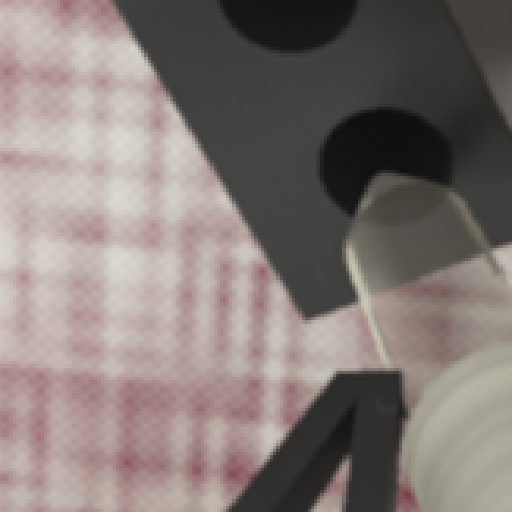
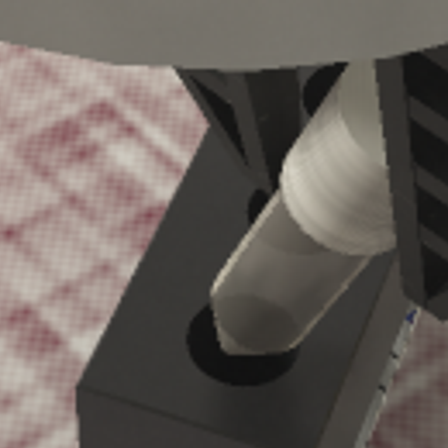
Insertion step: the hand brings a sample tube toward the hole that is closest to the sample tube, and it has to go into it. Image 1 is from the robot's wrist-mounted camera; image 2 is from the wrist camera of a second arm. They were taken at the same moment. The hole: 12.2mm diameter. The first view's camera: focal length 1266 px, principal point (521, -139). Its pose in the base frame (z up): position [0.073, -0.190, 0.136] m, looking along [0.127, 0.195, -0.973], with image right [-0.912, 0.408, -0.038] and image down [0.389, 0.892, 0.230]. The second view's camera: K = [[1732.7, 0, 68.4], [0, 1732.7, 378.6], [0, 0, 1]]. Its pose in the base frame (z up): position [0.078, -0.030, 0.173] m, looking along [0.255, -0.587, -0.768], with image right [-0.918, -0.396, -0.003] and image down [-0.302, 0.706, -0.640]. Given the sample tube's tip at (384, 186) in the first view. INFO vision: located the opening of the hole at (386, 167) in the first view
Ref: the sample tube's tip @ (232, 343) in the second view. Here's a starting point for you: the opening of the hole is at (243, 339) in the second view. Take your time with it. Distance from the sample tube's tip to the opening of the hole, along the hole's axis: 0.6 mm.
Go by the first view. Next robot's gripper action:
Swing the sample tube's back end 18° left and 8° away from the camera, pivoting on its tip. Move the sample tube 1.6 mm towards the camera. Then push it straight in.
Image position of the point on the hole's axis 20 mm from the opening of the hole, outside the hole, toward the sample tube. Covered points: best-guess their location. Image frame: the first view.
(359, 314)
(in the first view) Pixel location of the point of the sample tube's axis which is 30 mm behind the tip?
(483, 395)
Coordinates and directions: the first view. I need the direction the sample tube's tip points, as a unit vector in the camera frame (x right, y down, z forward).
[-0.32, -0.23, 0.92]
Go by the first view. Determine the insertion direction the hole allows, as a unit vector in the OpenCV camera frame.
[0.00, -0.31, 0.95]
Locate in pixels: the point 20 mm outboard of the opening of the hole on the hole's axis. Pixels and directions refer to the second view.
(252, 219)
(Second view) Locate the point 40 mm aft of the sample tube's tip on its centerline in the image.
(377, 155)
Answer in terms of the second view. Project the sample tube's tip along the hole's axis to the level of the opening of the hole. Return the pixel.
(232, 347)
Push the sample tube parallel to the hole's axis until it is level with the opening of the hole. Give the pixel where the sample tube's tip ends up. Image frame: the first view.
(385, 183)
